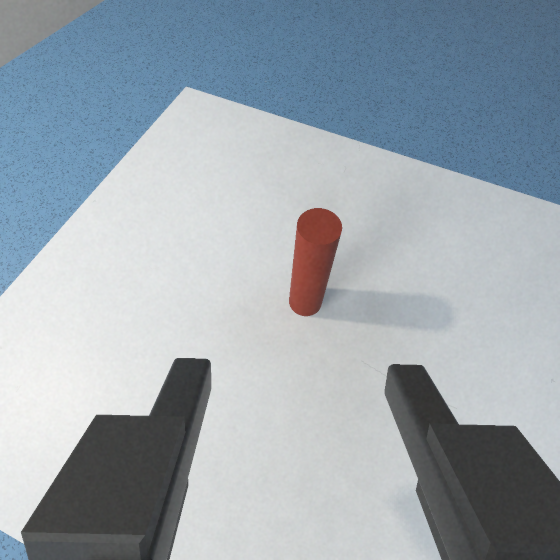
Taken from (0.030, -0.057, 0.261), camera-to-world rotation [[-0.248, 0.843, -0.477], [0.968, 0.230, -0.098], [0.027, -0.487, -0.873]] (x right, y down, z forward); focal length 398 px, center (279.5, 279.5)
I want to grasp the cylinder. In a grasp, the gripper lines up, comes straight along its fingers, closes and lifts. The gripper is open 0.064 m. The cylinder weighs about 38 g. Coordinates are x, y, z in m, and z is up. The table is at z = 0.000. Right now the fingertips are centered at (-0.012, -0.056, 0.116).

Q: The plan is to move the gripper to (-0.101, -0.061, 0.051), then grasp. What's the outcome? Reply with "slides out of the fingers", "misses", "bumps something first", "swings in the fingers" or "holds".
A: holds

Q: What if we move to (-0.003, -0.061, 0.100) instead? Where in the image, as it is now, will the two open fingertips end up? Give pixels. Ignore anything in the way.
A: (198, 402) and (360, 407)

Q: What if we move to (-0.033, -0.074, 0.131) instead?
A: (182, 294) and (356, 300)
